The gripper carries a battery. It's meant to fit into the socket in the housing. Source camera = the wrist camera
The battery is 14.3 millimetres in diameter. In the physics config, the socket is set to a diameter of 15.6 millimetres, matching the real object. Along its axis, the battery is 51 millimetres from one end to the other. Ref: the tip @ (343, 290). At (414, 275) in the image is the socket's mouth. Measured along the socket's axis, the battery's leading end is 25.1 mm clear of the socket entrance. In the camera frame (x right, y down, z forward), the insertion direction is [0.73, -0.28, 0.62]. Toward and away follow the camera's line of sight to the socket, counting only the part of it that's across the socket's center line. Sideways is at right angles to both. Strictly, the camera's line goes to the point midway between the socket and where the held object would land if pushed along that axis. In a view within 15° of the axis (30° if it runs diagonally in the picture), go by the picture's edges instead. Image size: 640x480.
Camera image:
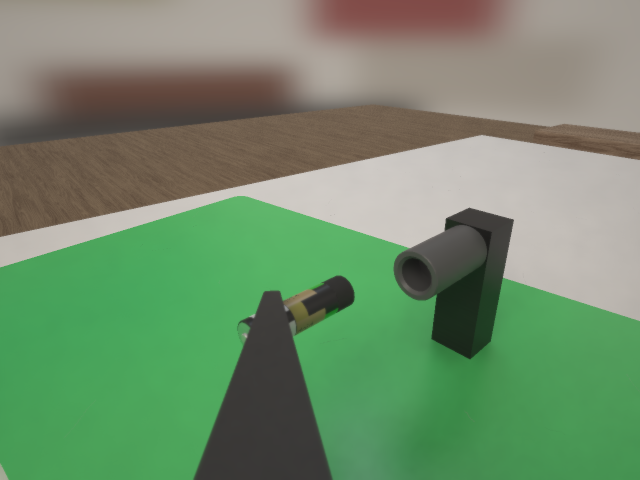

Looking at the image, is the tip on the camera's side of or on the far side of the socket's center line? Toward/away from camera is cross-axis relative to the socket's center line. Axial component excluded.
Far side
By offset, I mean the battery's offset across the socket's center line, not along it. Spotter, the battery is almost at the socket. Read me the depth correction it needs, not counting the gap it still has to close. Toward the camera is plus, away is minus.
+17.4 mm
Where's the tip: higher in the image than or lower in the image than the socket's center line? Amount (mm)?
8.9 mm higher
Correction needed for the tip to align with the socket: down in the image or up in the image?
Down
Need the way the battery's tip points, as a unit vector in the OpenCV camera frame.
[0.73, -0.28, 0.62]
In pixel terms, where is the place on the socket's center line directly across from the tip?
(377, 296)
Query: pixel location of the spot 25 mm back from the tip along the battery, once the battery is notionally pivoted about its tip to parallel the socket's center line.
(299, 312)
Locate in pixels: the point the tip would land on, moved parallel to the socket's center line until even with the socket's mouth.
(380, 271)
